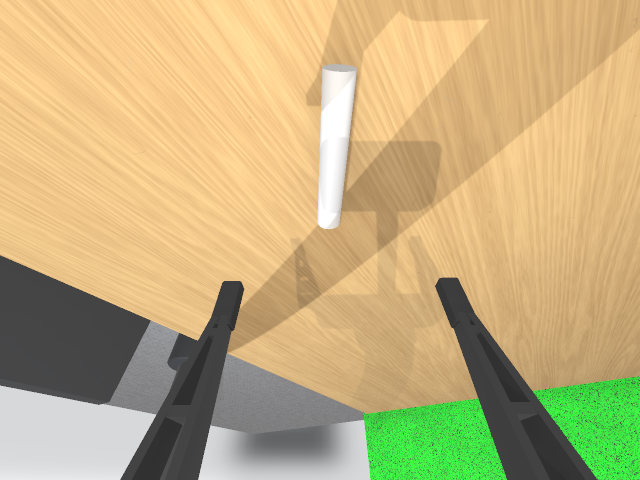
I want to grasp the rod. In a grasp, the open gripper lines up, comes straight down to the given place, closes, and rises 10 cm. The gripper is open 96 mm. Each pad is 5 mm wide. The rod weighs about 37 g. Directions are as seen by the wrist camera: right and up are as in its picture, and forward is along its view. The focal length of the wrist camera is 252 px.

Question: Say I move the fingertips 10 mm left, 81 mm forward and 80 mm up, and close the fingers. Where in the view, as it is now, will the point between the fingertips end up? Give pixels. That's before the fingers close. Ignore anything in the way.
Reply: (319, 168)

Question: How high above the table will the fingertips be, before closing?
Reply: 3 mm

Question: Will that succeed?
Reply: Yes.

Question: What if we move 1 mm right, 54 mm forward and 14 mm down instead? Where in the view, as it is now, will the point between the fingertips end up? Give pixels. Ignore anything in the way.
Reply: (334, 290)

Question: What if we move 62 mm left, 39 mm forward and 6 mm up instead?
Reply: (240, 263)

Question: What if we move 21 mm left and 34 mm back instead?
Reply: (289, 299)

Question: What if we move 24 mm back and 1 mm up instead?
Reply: (344, 290)
